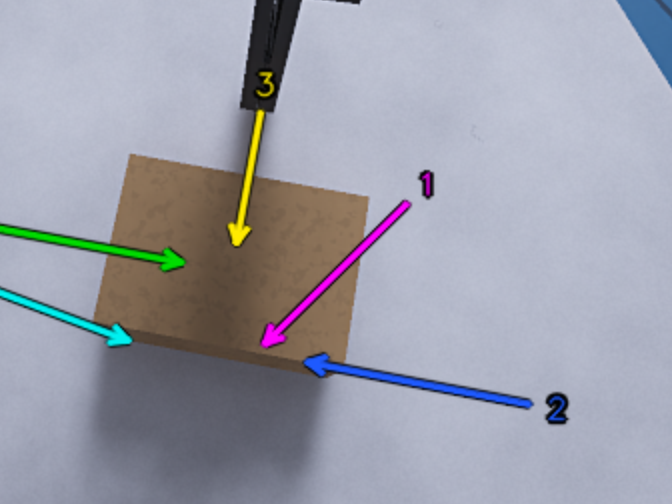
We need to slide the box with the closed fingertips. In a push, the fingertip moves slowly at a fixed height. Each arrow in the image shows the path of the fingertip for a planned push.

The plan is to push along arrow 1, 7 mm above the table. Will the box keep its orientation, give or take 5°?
No.
